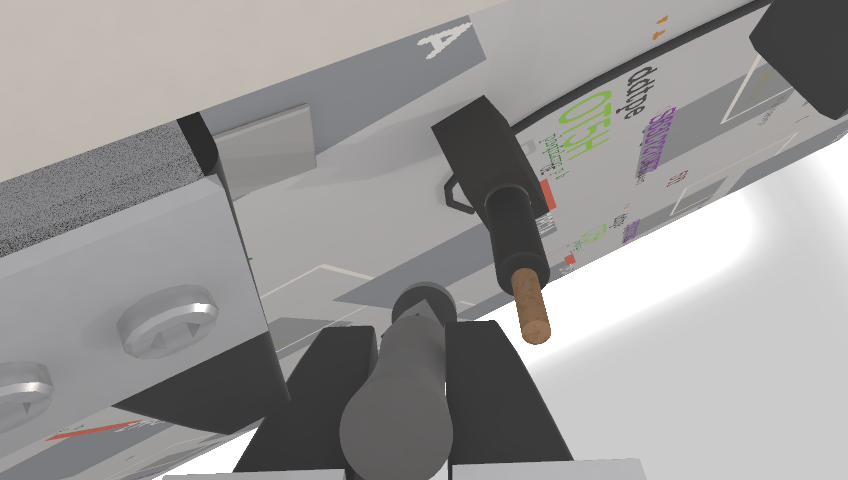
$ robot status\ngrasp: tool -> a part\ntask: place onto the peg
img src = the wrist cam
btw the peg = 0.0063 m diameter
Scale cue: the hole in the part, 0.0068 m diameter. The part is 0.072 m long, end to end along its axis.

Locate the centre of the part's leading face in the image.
[425, 311]

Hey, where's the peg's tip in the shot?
[537, 337]

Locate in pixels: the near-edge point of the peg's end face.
[537, 330]

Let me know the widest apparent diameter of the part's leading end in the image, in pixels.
62

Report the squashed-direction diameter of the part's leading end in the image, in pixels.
61

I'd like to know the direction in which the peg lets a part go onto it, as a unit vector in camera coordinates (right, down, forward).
[0.01, -0.48, 0.88]

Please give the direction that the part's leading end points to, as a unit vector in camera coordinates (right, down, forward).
[0.04, -0.05, 1.00]

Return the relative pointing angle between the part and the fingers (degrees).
25.8

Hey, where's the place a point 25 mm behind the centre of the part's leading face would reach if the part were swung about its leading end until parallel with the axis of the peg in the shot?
[424, 397]

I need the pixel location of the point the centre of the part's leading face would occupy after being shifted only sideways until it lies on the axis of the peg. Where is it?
[539, 345]

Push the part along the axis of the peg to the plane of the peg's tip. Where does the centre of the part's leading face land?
[425, 304]

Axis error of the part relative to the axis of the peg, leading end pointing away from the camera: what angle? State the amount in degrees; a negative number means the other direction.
25.8

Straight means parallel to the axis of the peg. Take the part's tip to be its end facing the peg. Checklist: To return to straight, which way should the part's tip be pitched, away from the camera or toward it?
The tip should be pitched 25.8° toward the camera.

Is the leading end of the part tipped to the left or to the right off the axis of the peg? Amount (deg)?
1.5° left

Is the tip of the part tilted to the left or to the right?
The tip is tilted to the left.

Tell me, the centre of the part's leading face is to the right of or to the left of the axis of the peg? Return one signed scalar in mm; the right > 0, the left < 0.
-22.0

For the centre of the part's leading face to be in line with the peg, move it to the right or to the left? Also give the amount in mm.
22.0 mm right

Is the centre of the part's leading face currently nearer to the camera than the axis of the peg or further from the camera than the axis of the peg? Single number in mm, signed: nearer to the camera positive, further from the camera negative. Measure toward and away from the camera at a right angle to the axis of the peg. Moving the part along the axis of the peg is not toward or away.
11.0

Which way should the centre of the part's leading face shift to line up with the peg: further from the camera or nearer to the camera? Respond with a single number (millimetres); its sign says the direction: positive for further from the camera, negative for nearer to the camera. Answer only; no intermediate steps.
11.0

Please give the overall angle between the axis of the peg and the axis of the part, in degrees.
25.8
